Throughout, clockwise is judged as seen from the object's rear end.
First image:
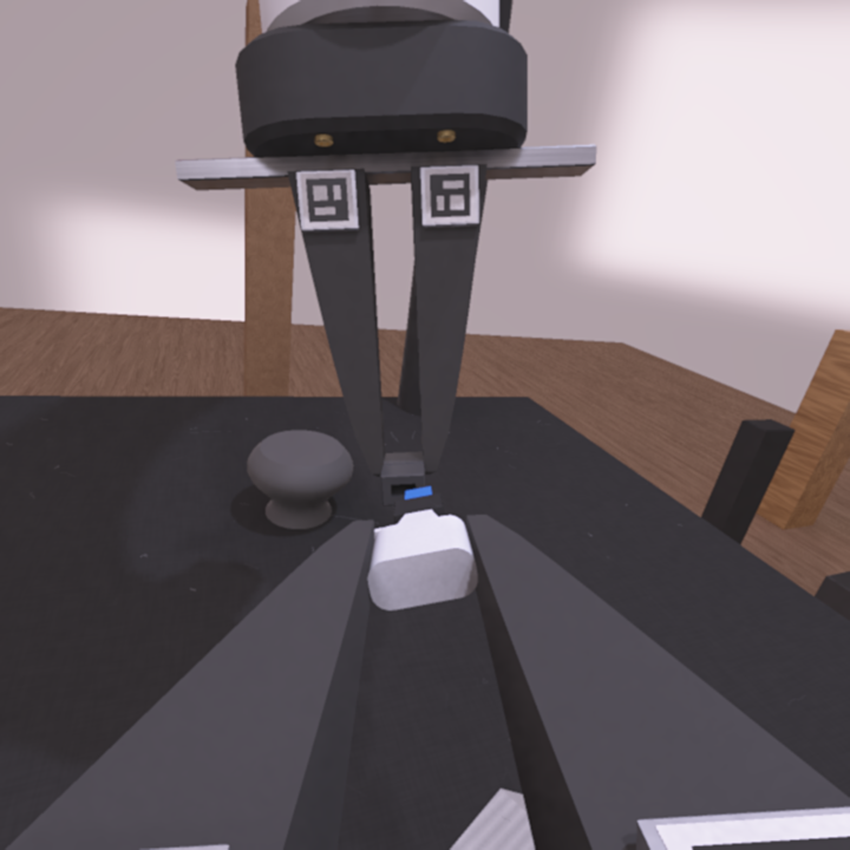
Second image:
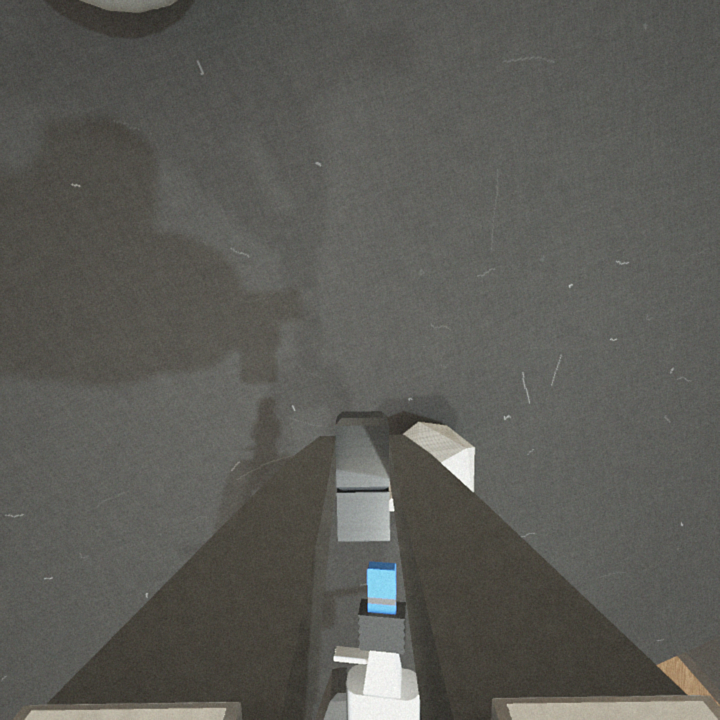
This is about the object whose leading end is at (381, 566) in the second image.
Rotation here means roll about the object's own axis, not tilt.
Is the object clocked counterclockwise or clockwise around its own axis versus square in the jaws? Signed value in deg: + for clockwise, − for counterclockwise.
-8
